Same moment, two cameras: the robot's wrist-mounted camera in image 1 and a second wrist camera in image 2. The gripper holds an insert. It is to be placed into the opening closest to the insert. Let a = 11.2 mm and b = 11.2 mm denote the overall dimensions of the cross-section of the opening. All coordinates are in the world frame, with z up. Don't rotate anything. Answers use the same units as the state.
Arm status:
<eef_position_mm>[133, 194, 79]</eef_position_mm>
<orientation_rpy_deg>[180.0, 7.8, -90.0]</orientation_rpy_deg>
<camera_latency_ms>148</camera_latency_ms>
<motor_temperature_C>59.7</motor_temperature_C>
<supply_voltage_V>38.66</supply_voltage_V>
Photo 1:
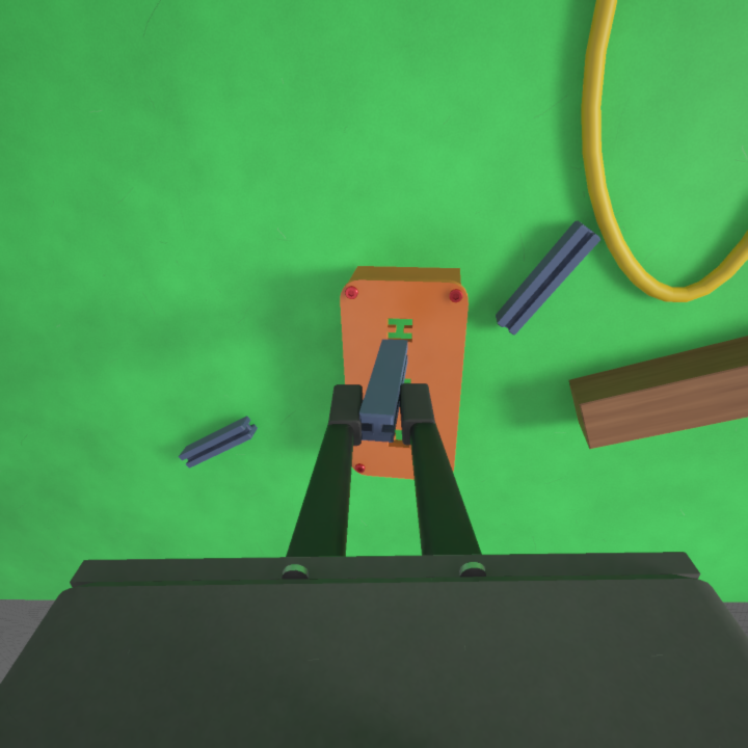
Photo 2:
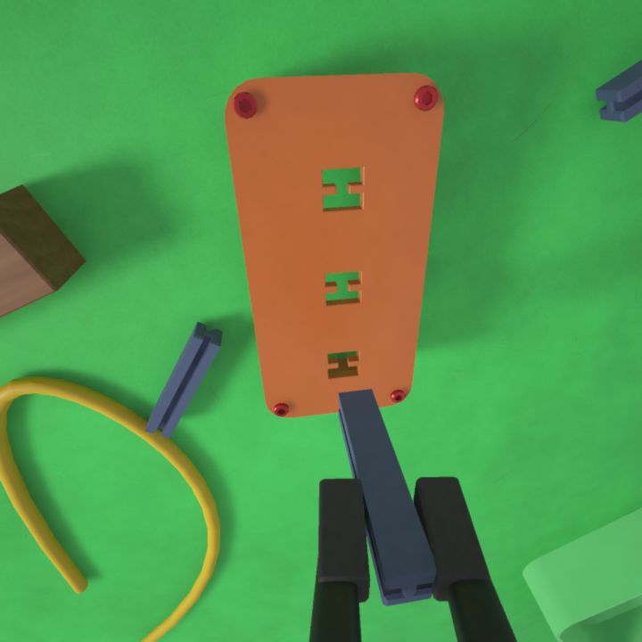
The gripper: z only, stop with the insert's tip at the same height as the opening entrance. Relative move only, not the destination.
[0, 0, -19]
